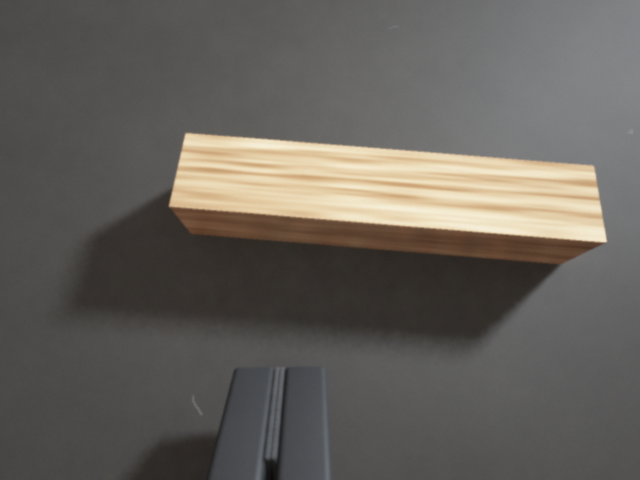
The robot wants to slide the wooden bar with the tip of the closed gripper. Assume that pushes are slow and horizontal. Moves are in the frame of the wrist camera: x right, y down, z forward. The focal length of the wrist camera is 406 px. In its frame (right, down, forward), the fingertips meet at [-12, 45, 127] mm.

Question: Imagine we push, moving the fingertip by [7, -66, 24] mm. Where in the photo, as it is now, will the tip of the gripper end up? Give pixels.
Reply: [306, 182]

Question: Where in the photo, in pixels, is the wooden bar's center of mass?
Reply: [381, 201]

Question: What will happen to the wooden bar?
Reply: It slides, and turns clockwise by about 20° (seen from above).
